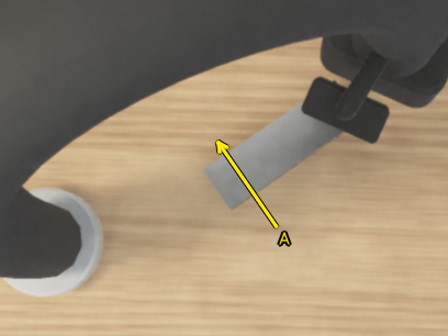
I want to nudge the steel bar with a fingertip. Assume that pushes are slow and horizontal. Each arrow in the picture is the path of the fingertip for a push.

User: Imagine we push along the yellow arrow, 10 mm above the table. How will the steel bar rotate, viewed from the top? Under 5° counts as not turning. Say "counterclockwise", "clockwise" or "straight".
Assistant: clockwise

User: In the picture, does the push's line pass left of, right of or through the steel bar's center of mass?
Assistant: Left of it

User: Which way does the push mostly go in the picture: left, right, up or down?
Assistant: up

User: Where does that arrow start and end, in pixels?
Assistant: From [276, 226] to [218, 142]
